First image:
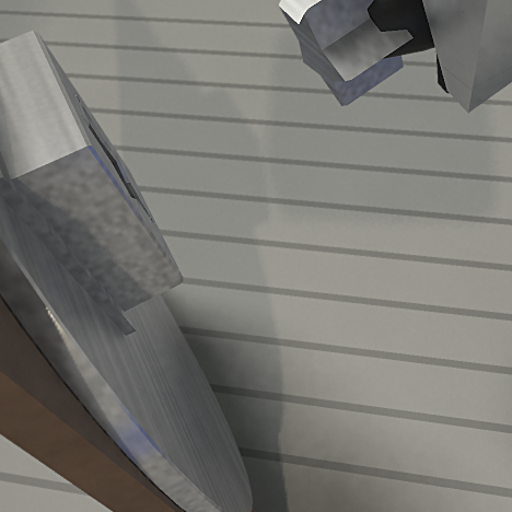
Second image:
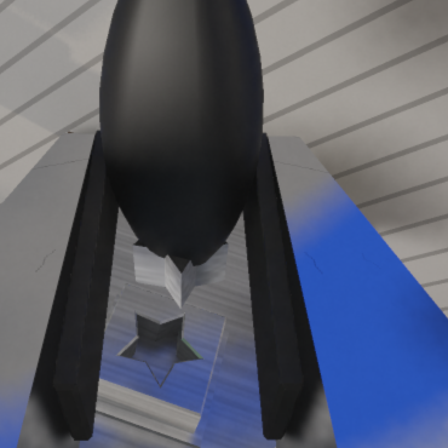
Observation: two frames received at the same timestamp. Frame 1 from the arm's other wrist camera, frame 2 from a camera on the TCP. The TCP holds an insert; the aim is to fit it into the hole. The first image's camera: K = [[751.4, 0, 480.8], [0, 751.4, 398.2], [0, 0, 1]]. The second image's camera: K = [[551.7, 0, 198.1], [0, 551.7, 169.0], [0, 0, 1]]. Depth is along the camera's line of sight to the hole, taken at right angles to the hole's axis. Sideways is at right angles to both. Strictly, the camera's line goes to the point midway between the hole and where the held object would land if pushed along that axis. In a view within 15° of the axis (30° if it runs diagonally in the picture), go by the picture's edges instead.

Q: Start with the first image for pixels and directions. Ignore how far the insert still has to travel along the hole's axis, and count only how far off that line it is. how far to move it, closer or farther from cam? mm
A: farther, 1.4 mm
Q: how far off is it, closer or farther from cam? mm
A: closer, 1.4 mm
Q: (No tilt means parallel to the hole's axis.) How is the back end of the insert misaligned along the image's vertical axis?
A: Tilted up
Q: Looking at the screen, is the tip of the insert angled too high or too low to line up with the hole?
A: Too low
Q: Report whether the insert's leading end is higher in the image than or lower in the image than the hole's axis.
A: higher
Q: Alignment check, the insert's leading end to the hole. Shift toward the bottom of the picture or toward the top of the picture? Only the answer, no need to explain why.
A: down
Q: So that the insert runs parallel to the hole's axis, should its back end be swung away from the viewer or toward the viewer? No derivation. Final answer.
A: toward
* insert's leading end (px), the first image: [314, 54]
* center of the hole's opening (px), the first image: [114, 161]
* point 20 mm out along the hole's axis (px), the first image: [258, 96]
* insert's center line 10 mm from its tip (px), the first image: [375, 14]
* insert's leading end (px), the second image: [179, 270]
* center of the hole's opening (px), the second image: [160, 343]
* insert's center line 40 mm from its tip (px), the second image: [182, 81]
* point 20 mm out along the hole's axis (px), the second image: [174, 289]
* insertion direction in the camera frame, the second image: [-0.18, 0.72, 0.67]
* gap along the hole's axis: 0.0290 m
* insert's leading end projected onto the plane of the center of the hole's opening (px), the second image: [157, 353]
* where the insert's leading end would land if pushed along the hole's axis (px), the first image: [105, 148]
